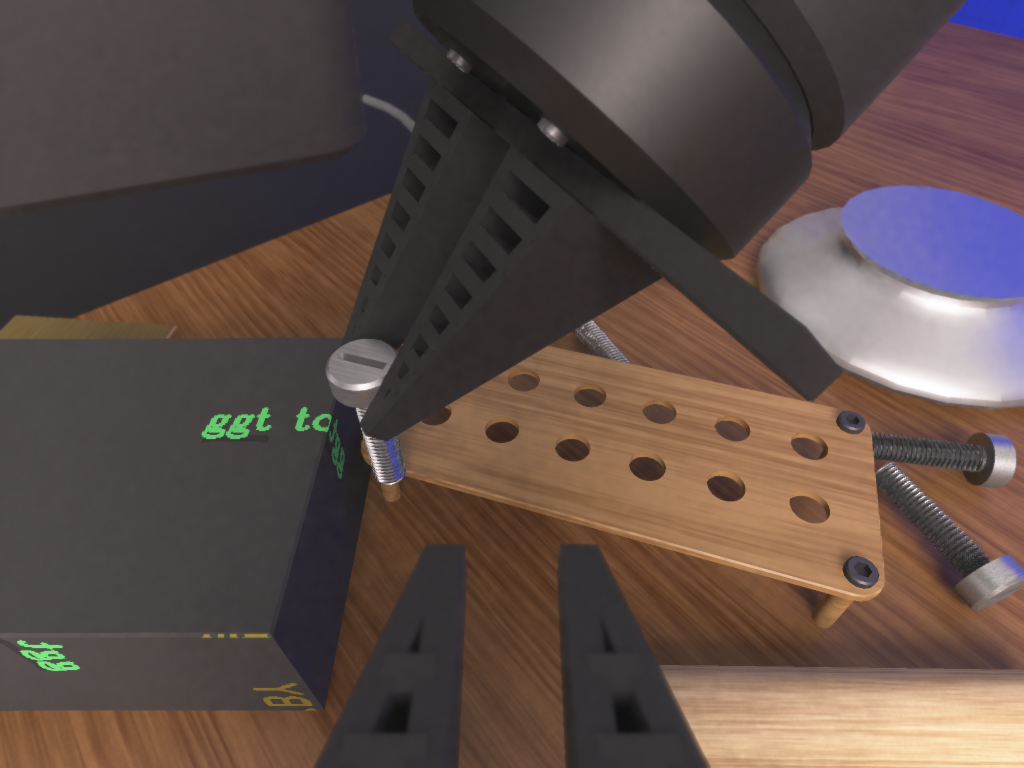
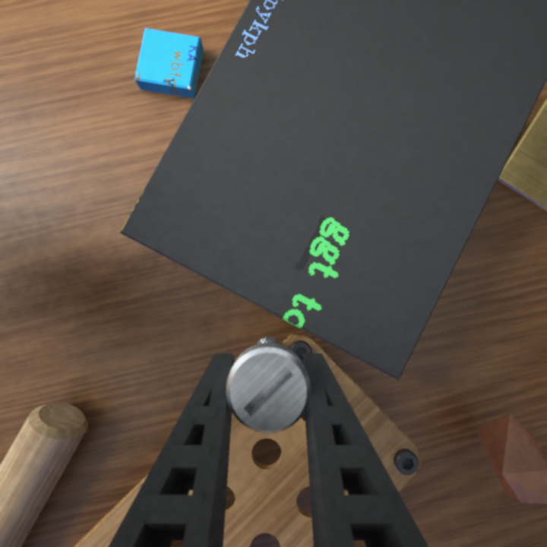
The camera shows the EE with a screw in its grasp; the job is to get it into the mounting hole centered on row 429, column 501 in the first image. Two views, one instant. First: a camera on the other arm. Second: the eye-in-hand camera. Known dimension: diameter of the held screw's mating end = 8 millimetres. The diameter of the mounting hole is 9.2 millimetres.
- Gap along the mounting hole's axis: 0.2 mm
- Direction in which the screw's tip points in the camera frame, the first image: [0.01, 0.70, 0.72]
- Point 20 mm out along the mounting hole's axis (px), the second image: [266, 500]
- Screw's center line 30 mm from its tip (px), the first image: [369, 390]
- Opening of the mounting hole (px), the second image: [266, 453]
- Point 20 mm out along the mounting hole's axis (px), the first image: [500, 376]

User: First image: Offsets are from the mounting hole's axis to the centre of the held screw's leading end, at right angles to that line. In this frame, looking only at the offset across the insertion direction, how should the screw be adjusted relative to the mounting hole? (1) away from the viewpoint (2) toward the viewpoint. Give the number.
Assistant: 1

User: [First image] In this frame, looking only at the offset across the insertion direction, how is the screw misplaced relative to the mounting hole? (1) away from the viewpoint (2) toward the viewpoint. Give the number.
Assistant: 2
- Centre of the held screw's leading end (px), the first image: [390, 472]
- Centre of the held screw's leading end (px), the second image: [268, 349]
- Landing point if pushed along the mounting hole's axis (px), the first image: [390, 473]
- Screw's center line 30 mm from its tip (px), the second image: [268, 377]
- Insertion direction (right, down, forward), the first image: [0.01, 0.69, 0.72]
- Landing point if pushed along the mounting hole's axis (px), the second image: [268, 349]

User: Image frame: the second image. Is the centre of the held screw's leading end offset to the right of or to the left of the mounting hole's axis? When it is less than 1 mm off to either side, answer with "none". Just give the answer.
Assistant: none
